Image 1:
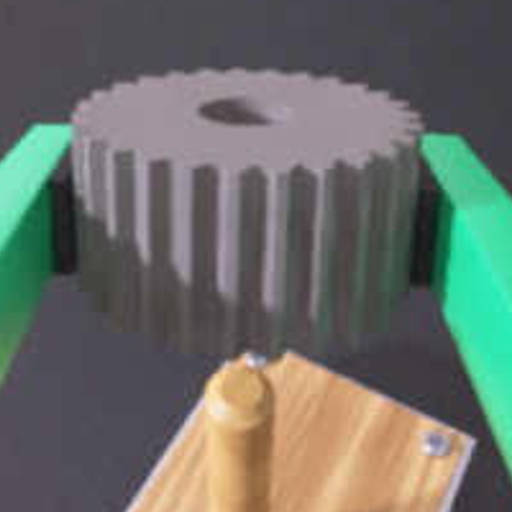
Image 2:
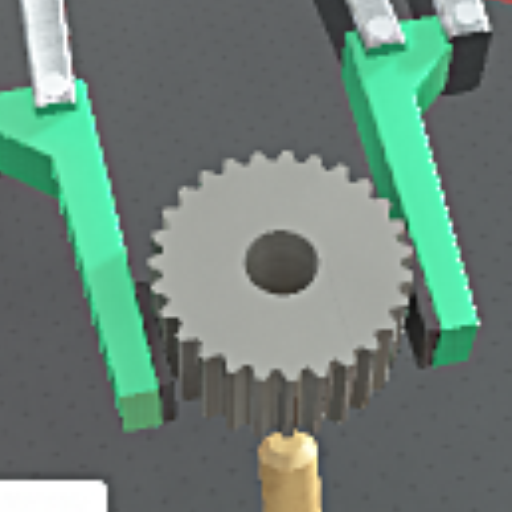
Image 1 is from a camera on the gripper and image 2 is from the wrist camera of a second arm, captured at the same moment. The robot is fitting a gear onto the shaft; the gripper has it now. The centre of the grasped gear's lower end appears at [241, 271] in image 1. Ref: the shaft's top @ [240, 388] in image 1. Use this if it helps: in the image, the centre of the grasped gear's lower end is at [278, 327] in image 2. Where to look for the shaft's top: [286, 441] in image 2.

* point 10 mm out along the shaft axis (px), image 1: [240, 348]
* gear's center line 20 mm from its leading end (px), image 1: [245, 117]
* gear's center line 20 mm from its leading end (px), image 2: [281, 265]
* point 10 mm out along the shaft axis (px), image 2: [283, 398]
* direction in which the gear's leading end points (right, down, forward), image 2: [-0.06, 0.39, 0.92]
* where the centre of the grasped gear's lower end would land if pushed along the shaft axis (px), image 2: [287, 443]
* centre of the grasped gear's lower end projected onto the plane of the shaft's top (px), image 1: [241, 385]

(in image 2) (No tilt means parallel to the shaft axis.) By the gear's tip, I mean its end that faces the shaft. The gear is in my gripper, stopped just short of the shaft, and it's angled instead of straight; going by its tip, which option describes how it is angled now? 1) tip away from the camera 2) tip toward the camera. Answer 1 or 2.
1

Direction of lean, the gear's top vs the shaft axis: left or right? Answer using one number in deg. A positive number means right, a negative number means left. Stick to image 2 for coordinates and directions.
4

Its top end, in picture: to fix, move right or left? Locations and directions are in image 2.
left

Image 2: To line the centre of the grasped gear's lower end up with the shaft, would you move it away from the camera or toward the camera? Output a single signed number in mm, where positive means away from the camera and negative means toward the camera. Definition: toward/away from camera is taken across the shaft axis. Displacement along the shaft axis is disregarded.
0.4

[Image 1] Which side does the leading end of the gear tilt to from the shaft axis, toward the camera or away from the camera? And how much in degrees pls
toward, 24°
